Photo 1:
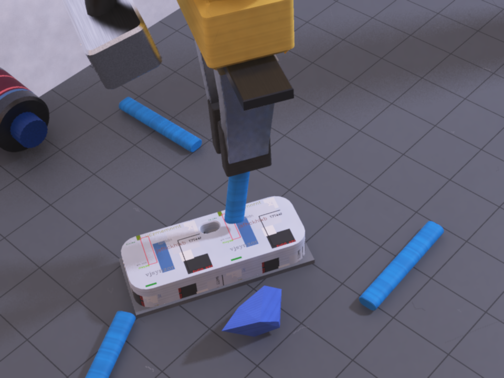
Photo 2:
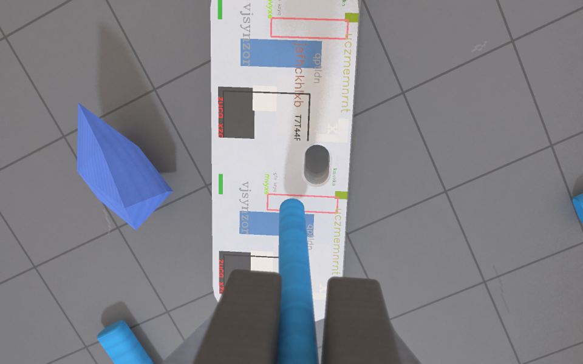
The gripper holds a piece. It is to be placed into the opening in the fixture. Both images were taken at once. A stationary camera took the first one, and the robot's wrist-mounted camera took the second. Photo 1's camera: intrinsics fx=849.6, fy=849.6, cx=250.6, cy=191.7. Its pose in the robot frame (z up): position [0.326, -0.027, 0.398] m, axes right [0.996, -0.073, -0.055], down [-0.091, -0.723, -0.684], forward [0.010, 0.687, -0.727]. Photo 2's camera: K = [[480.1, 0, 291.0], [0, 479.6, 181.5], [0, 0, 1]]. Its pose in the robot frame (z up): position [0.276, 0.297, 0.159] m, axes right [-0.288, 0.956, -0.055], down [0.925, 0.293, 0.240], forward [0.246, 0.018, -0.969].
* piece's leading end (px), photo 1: [234, 219]
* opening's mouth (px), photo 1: [209, 227]
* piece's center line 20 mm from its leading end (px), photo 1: [237, 193]
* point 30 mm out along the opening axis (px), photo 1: [204, 192]
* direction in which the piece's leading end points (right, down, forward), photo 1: [-0.10, 0.78, 0.62]
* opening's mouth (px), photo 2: [316, 165]
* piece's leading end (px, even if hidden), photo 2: [291, 215]
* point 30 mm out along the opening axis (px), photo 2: [316, 191]
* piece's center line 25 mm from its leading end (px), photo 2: [293, 266]
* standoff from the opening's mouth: 7.5 mm
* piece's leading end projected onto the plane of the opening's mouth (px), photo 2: [292, 208]
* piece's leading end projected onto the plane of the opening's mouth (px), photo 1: [234, 228]
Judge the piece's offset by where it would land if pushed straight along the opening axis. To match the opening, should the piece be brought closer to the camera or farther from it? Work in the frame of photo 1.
Farther
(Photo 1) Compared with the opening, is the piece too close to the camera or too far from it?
Too close
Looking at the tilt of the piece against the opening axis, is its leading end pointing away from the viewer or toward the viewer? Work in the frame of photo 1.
toward
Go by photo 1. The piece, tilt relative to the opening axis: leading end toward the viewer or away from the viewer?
toward
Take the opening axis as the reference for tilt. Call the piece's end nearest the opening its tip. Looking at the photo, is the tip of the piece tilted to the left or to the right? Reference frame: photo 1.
To the left.
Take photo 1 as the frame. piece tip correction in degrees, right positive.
10
